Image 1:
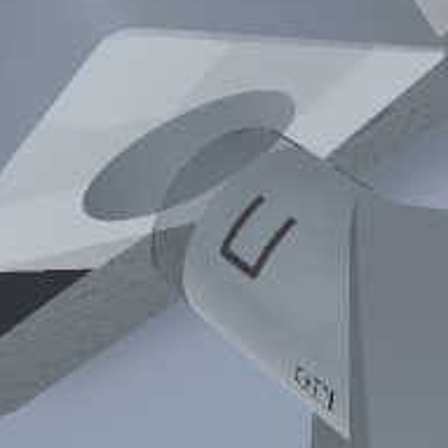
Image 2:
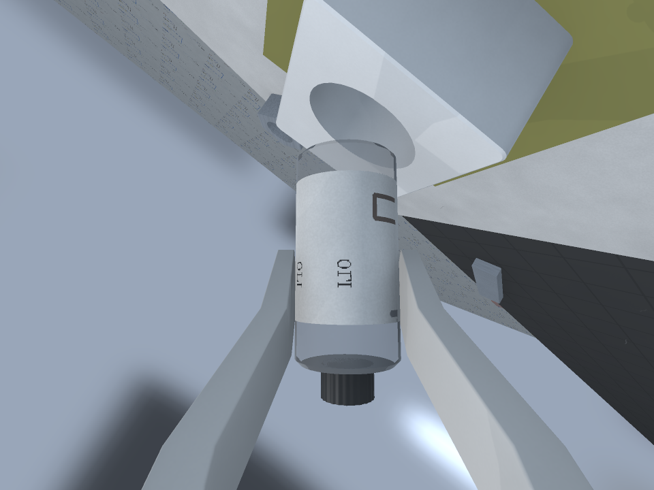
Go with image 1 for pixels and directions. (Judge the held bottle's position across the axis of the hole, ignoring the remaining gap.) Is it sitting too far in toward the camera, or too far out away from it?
Too far in toward the camera
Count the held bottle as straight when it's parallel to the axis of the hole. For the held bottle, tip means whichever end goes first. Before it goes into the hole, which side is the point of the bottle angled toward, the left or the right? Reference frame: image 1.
It's angled toward the left.
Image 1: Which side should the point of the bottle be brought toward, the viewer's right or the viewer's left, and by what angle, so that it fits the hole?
The viewer's right, 19°
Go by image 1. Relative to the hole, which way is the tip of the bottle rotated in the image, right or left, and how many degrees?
Left, 19 degrees
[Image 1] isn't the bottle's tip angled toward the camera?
no
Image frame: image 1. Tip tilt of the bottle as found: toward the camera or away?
As found, the tip is tilted 27° away from the camera.
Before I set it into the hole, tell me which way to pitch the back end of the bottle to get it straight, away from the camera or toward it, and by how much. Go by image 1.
Away from the camera by 27°
